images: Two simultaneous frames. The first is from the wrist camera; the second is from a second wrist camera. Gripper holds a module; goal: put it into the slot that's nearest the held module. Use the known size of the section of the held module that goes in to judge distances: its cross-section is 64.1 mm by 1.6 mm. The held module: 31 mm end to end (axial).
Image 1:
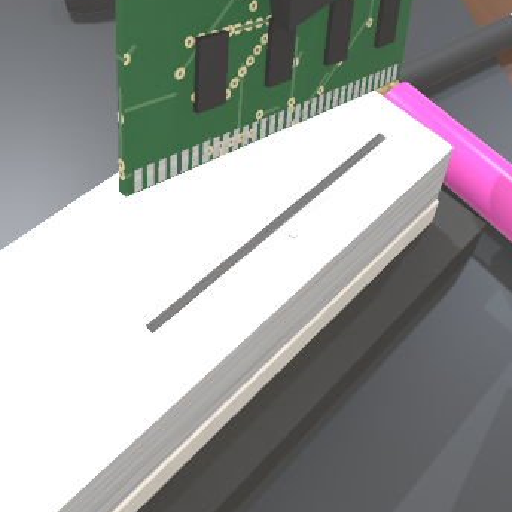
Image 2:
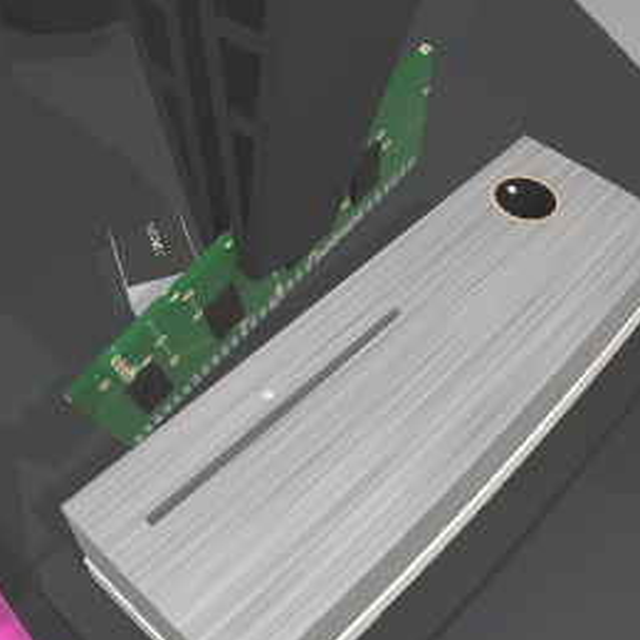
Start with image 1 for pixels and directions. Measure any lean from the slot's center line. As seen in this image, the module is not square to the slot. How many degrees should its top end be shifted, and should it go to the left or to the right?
2 degrees, to the left
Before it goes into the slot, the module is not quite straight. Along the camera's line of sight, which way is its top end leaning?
Away from the camera
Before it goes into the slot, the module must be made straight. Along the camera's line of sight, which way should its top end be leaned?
Toward the camera
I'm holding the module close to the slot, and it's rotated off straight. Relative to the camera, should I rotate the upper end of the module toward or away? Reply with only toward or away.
toward
